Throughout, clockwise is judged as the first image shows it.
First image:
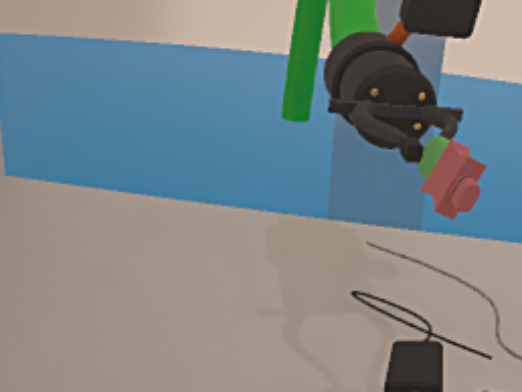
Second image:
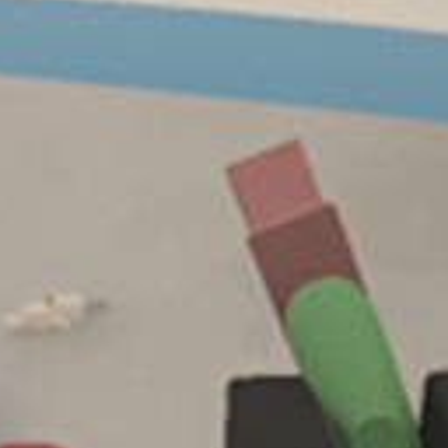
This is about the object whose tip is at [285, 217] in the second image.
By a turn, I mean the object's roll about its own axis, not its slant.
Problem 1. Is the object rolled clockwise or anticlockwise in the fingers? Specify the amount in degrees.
clockwise, 23°
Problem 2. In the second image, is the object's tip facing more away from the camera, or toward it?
away
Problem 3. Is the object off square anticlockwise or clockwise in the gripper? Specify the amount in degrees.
clockwise, 23°
